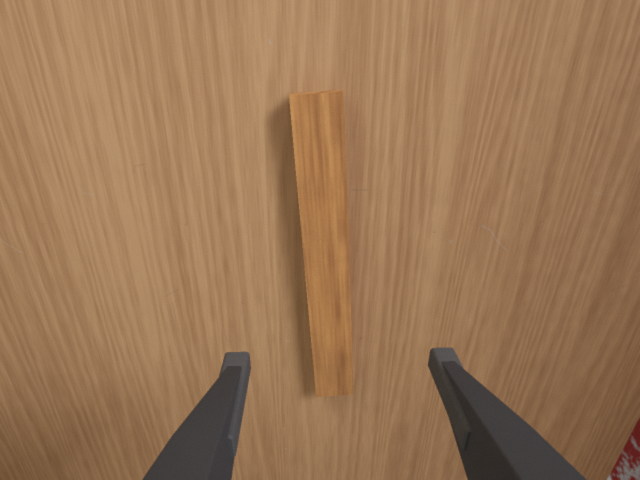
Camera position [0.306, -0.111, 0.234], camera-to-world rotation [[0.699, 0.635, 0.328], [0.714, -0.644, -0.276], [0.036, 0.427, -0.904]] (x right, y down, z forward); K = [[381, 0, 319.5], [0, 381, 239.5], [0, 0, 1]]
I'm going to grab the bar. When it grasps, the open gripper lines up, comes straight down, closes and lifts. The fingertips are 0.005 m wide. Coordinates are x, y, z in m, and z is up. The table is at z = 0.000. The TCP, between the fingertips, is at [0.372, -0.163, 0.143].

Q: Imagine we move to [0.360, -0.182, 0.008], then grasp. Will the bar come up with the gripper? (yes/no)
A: no
